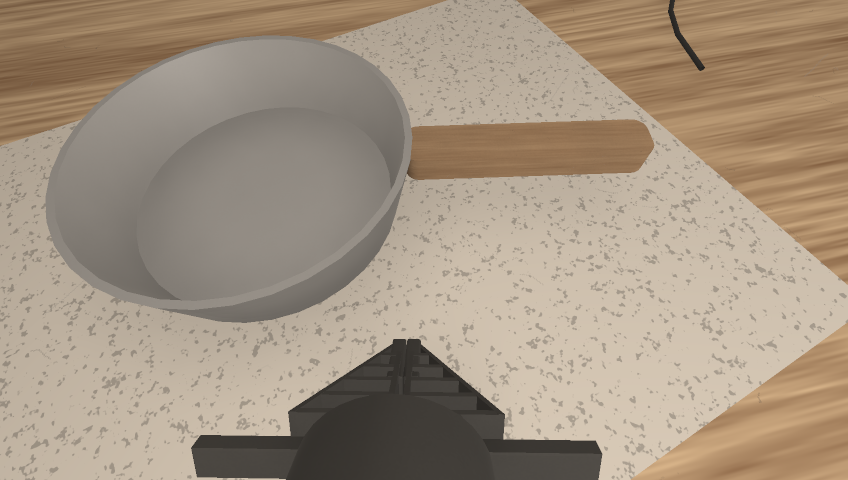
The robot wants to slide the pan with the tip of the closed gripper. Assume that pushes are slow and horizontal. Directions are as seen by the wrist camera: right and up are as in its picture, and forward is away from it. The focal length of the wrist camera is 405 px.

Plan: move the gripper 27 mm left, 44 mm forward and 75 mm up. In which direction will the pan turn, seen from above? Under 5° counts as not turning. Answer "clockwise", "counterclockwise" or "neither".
counterclockwise

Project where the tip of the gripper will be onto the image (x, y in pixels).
(361, 191)

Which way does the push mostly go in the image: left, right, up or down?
up

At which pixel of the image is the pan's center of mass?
(274, 181)
